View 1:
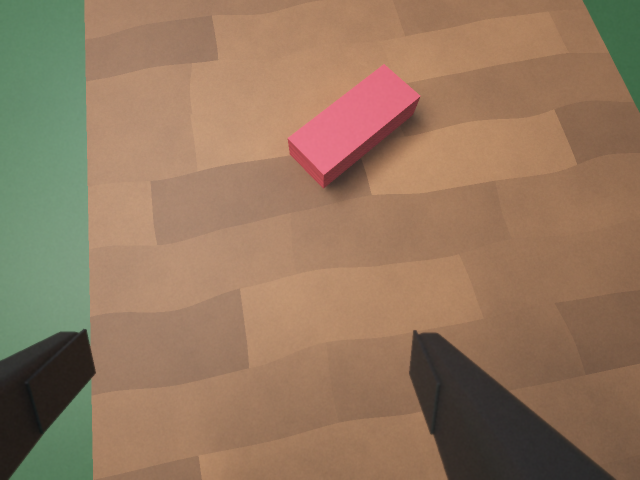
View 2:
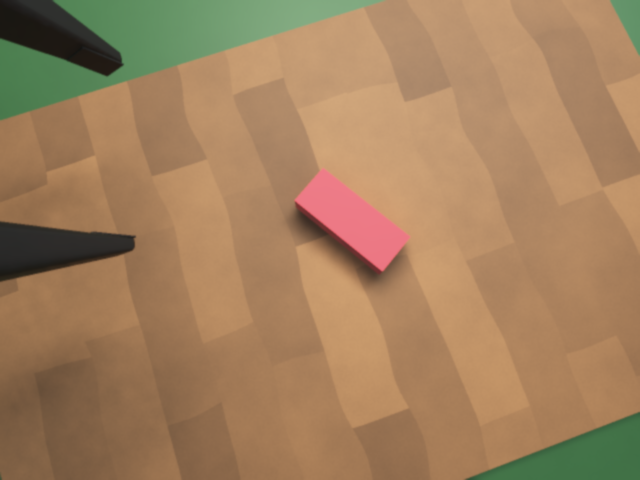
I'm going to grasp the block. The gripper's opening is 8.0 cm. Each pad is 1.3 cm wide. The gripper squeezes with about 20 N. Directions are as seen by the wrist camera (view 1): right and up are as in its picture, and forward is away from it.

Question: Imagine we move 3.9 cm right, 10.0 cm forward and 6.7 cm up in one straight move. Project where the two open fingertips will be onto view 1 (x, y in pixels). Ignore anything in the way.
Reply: [284, 164] and [438, 165]

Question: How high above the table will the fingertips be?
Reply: -1.4 cm

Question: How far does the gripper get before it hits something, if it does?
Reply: About 9.8 cm

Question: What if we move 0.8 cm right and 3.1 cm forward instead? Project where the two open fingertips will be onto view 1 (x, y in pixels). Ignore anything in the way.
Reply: [172, 323] and [412, 324]
